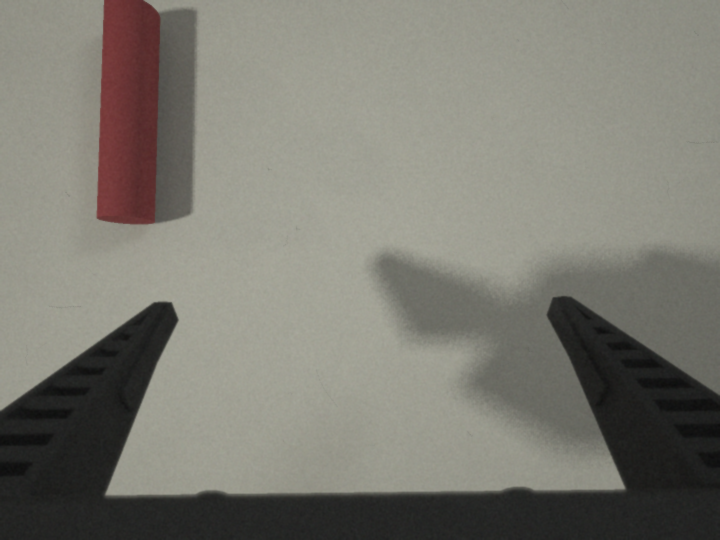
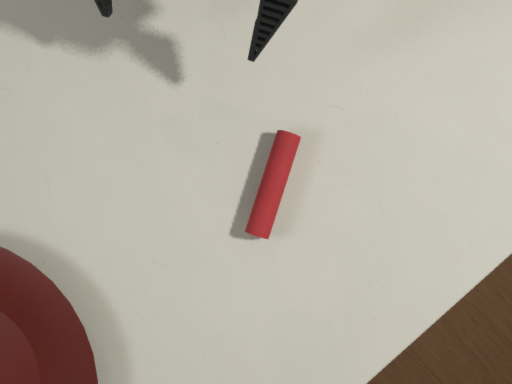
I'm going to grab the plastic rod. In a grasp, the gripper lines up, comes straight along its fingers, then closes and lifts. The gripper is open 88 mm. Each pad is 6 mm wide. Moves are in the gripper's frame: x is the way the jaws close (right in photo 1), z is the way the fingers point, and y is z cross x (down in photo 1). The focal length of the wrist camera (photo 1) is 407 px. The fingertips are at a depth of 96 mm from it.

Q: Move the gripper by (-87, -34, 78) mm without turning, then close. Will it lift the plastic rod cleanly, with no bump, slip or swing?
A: No.

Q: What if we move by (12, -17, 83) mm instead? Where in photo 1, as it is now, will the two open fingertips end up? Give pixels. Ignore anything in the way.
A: (273, 124) and (509, 120)
